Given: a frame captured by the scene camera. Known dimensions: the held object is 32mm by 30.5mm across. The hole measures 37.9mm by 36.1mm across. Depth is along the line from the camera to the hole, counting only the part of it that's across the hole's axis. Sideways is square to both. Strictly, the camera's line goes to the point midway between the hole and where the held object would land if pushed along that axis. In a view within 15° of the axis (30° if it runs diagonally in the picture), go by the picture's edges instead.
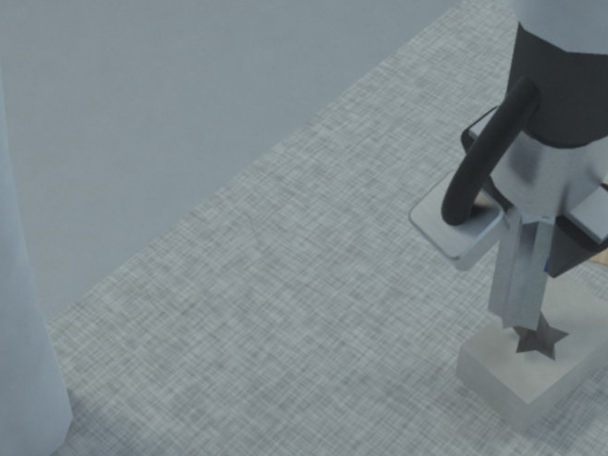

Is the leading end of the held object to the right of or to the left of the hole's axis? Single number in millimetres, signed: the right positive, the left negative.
-15

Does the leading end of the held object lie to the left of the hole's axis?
Yes

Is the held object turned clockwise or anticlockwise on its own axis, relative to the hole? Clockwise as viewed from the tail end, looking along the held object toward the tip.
Anticlockwise

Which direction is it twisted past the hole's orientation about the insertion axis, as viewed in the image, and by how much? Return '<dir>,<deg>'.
counterclockwise,14

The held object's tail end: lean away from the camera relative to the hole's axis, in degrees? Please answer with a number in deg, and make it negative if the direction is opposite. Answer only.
16

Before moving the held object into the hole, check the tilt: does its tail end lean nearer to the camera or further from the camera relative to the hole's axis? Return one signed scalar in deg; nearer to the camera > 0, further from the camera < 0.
-16
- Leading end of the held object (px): [515, 315]
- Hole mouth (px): [537, 335]
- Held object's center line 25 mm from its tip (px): [522, 281]
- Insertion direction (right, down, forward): [0.03, 0.68, 0.73]
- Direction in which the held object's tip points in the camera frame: [-0.04, 0.86, 0.51]
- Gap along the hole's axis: 18 mm
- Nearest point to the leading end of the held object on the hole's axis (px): [542, 318]
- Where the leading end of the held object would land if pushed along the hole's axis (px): [511, 333]
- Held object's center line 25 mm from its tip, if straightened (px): [521, 290]
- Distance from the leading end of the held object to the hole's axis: 16 mm
